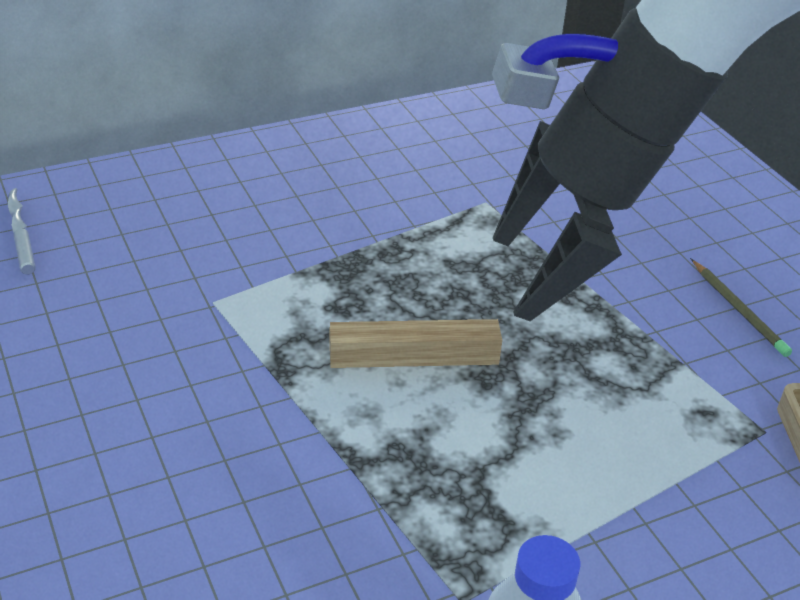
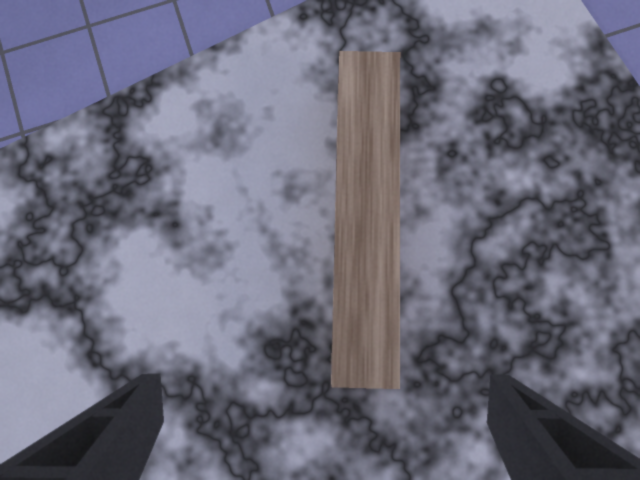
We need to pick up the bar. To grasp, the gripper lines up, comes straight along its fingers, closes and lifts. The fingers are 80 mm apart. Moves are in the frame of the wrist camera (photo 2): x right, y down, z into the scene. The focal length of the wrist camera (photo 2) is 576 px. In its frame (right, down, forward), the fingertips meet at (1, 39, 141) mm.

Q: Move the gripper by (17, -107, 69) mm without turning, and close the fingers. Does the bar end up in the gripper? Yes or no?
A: No

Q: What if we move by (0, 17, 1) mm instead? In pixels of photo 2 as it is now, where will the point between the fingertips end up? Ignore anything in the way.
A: (326, 464)

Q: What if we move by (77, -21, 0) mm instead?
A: (639, 311)

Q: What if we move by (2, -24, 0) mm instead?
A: (332, 302)

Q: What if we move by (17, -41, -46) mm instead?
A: (432, 229)
